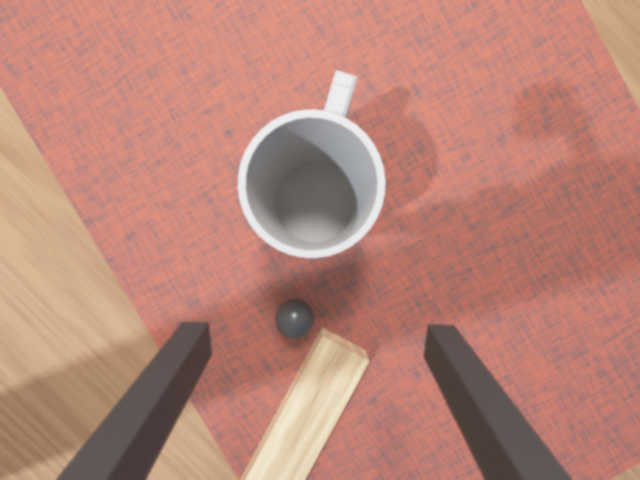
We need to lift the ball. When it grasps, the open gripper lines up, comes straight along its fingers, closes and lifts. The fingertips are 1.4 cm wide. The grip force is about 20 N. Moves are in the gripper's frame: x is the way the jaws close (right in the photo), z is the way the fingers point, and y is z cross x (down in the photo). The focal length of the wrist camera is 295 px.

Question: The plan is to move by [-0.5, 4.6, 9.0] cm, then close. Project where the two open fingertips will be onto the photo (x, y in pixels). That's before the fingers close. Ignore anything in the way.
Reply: [255, 315] and [367, 316]

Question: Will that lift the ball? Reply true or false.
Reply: false
